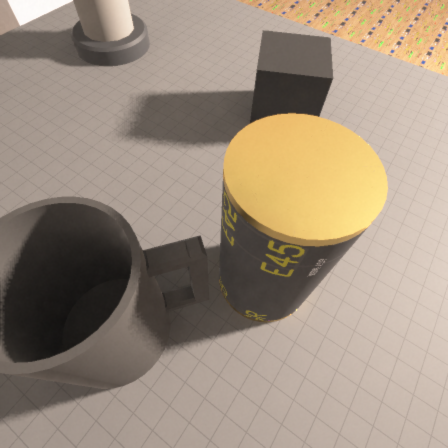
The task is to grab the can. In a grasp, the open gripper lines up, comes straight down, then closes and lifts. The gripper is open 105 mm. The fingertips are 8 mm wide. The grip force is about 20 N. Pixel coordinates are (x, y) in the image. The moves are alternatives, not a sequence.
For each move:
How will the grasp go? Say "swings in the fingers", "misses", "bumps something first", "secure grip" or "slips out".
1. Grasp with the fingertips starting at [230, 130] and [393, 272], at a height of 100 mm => secure grip
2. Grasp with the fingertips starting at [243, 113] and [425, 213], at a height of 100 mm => slips out
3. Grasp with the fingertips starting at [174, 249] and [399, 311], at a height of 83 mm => bumps something first
